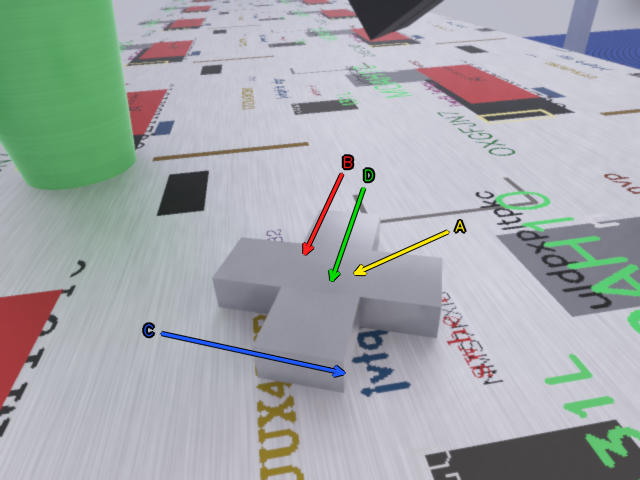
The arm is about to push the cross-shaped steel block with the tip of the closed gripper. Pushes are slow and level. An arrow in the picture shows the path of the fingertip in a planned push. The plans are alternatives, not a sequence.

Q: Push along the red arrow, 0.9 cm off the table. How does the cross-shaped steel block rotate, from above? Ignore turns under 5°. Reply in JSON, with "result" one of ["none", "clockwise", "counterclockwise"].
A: {"result": "counterclockwise"}

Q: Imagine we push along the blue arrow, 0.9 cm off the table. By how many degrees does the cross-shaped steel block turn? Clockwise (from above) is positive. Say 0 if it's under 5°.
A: -38
